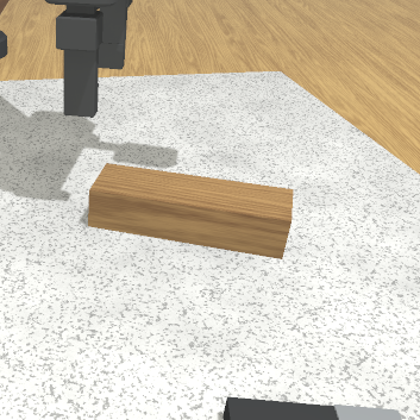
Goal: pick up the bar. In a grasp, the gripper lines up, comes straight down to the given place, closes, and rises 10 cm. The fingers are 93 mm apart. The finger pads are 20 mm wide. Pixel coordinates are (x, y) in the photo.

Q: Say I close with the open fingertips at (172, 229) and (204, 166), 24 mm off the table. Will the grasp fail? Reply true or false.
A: false
